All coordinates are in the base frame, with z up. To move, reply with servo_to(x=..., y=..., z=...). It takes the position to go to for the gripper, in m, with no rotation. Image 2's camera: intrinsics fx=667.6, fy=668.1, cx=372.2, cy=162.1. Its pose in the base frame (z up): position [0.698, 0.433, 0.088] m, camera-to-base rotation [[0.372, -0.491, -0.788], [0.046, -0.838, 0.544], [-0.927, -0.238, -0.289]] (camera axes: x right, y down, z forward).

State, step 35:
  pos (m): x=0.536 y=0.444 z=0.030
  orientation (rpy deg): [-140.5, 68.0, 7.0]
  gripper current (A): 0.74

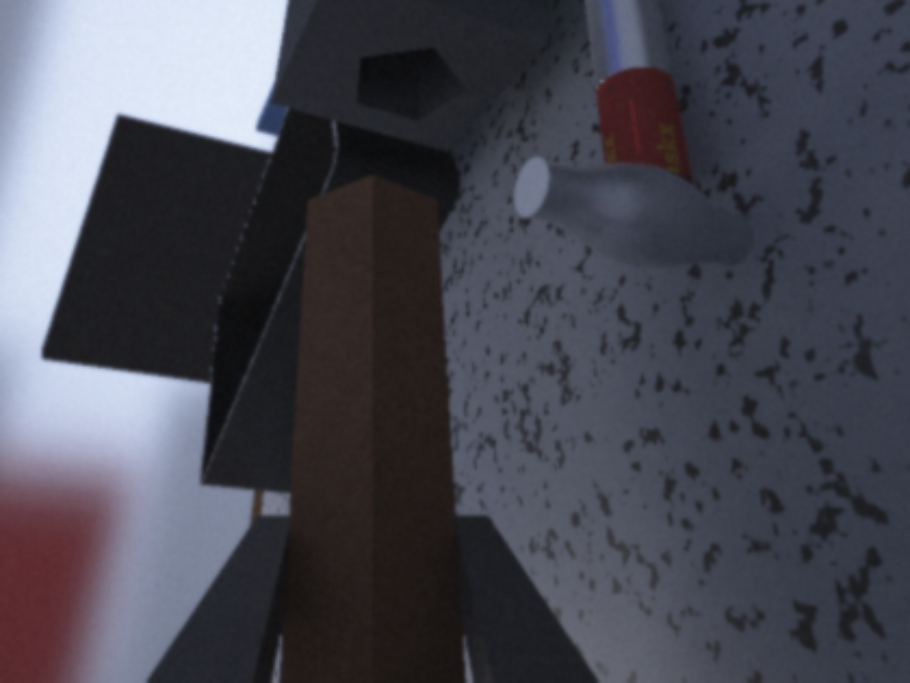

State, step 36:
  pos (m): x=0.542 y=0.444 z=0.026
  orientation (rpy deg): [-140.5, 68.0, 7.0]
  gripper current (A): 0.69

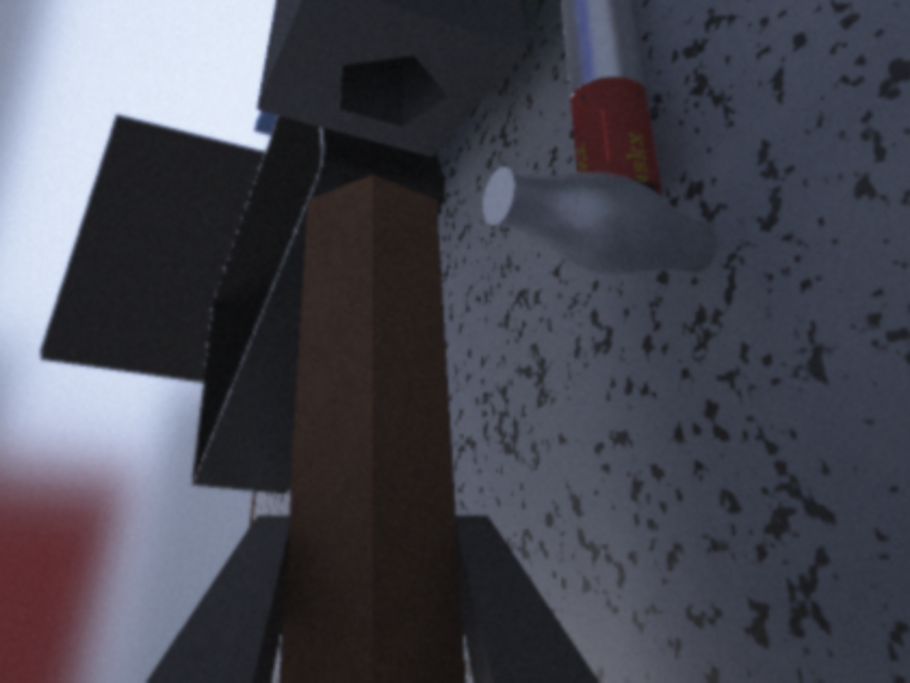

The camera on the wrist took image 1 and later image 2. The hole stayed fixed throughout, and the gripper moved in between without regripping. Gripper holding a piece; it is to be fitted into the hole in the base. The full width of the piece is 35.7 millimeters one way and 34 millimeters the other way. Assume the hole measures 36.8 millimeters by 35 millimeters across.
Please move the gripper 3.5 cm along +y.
servo_to(x=0.542, y=0.479, z=0.026)

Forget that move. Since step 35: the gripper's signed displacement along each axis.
x=0.006 y=0.000 z=-0.004

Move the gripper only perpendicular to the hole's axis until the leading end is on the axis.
servo_to(x=0.540, y=0.444, z=0.022)
